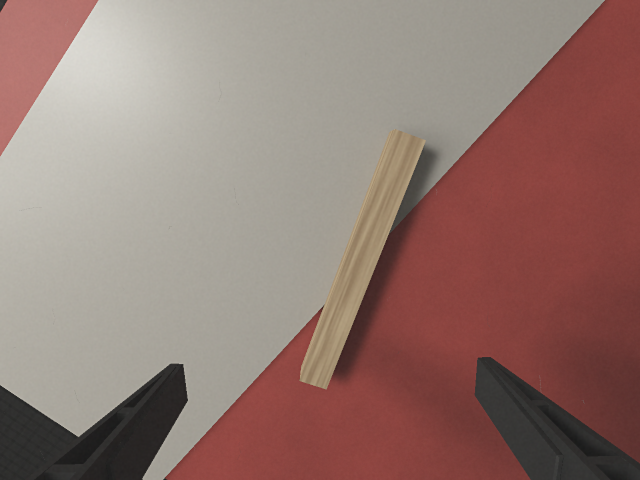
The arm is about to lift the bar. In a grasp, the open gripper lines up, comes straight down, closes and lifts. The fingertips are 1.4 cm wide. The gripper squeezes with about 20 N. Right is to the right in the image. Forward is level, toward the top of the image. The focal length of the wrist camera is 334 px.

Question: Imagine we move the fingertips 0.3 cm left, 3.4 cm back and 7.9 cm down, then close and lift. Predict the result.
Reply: The fingers miss it, and close on air.

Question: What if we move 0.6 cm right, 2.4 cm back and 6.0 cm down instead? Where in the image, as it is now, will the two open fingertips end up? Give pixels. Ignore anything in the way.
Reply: (248, 350) and (431, 346)

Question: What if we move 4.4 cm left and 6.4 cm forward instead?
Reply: (17, 187) and (342, 177)

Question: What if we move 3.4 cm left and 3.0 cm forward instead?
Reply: (69, 295) and (373, 288)

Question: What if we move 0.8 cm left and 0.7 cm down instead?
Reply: (172, 369) and (444, 364)

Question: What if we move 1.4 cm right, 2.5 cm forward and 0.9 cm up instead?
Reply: (214, 325) and (546, 318)

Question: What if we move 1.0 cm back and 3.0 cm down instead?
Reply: (216, 359) and (441, 354)

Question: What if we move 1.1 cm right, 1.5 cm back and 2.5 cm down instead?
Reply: (240, 376) and (472, 372)
